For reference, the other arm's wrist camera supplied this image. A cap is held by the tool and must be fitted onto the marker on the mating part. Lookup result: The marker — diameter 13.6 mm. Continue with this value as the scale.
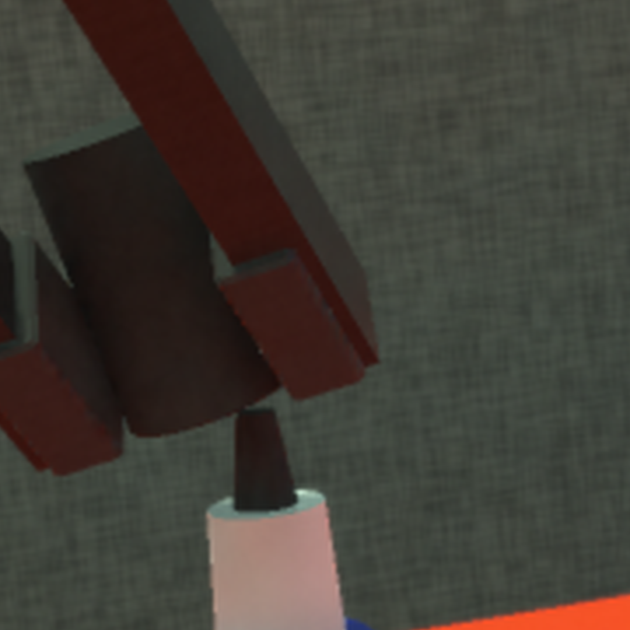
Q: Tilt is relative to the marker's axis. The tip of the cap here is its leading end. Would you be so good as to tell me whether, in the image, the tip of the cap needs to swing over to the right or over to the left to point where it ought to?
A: It needs to swing 14° over to the left.
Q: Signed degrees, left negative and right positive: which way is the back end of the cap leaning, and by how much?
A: -14°
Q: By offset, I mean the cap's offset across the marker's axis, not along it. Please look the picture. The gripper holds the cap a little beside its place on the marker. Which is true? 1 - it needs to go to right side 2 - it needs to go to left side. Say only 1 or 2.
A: 1
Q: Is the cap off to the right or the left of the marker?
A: It's off to the left.
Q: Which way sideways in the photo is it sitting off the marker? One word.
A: left
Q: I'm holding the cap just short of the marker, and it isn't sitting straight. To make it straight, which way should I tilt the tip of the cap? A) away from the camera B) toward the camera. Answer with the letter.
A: B
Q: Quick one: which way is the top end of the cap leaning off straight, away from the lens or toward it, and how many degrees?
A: Toward the lens, 3°
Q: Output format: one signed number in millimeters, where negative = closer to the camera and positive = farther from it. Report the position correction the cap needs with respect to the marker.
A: 4.2
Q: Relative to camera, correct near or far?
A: Far
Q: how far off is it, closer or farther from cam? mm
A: closer, 4.2 mm
